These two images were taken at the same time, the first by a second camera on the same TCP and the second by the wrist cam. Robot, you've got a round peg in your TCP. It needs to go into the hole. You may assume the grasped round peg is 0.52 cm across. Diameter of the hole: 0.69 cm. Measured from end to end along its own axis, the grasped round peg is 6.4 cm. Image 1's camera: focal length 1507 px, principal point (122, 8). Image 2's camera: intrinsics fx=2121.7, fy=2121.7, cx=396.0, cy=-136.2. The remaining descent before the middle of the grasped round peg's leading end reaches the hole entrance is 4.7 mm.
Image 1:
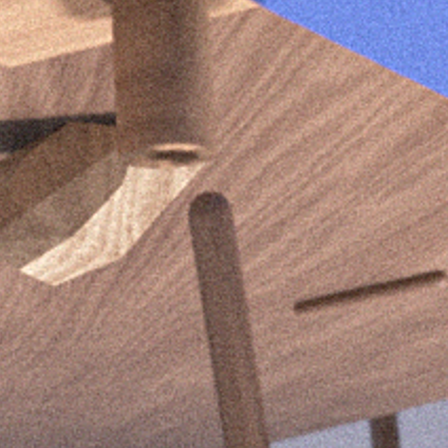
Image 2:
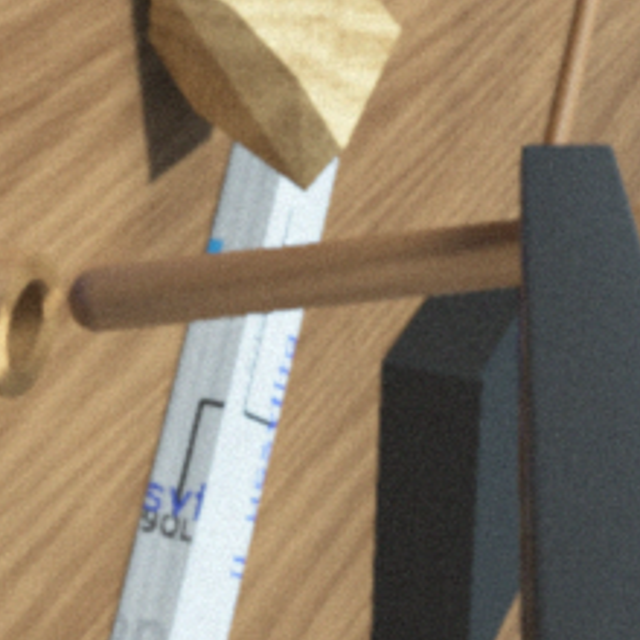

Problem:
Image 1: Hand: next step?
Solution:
Swing the round peg's tail end 6° left and 21° towards the camera, pivoting on its tip. Shift the round peg 4 mm left and 1 mm away from the camera. Then guide it straight in.
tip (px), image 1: (206, 192)
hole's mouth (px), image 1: (168, 157)
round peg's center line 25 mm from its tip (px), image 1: (240, 405)
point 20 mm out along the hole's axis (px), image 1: (177, 330)
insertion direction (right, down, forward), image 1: [-0.05, -0.94, 0.33]
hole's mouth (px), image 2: (28, 325)
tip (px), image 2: (68, 302)
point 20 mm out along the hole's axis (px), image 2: (257, 372)
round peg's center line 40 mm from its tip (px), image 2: (571, 245)
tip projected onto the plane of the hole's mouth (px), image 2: (16, 292)
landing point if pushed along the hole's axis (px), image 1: (204, 152)
